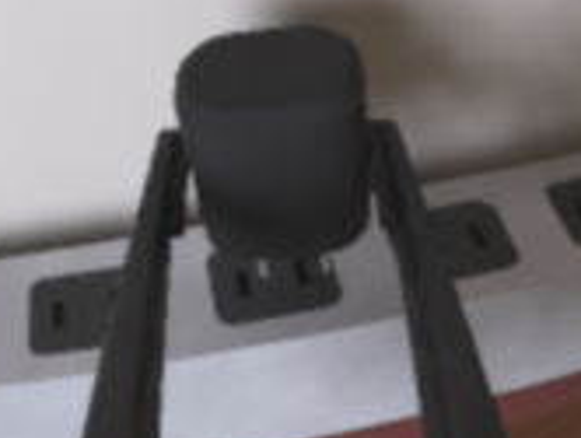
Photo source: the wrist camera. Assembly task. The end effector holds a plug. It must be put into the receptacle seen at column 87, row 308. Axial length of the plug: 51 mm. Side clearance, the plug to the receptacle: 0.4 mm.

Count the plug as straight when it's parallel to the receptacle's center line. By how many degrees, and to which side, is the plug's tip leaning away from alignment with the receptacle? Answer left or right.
3 degrees, right

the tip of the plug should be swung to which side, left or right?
left

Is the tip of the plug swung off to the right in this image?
Yes.

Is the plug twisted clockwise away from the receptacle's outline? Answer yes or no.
Yes

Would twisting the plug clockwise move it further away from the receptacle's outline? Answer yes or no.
Yes

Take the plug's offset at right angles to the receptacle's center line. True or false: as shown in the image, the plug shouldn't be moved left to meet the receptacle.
False

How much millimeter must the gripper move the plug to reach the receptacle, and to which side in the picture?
44.2 mm to the left

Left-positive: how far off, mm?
-44.2 mm
